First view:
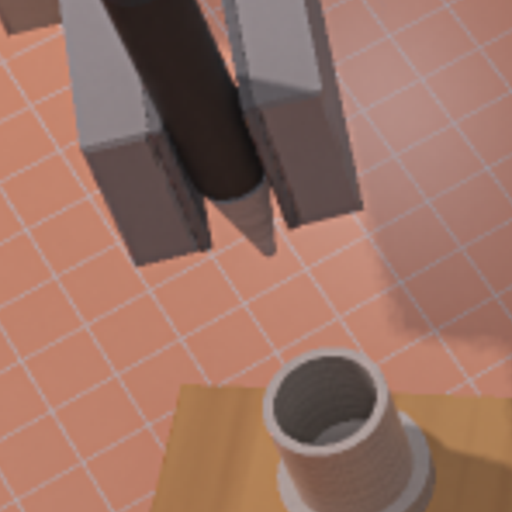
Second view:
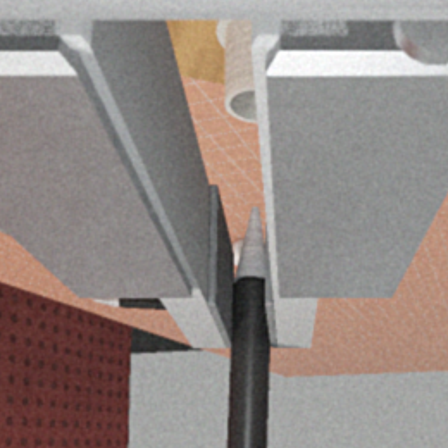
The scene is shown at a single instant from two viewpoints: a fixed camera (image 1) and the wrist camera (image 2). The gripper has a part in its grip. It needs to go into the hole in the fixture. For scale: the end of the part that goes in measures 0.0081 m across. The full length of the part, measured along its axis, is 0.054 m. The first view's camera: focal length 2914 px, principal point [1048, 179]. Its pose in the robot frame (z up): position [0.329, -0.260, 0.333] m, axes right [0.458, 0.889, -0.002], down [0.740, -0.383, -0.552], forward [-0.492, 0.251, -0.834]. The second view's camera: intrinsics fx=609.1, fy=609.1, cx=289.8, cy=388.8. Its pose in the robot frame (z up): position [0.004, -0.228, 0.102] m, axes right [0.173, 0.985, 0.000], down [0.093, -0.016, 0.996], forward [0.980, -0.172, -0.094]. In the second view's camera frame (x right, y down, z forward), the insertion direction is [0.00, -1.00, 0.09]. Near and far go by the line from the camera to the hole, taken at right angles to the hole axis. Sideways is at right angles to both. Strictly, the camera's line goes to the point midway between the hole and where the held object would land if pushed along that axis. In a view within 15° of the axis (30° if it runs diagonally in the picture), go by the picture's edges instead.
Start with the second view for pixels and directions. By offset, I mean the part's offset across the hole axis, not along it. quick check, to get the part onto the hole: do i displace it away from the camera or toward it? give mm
away from the camera, 5.0 mm

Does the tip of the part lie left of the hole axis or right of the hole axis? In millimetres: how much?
0.3 mm left

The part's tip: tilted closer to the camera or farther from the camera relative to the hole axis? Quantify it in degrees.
0°
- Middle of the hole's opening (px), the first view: [325, 400]
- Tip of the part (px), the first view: [269, 251]
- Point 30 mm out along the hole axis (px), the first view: [269, 270]
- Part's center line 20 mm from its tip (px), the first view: [223, 154]
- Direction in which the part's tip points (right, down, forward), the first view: [0.03, 0.55, 0.83]
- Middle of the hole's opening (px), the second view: [257, 105]
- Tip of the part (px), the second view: [255, 208]
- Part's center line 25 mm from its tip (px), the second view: [251, 320]
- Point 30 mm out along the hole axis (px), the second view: [256, 232]
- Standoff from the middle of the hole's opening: 26.4 mm
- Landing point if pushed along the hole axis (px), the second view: [255, 93]
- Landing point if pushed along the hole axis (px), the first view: [318, 366]
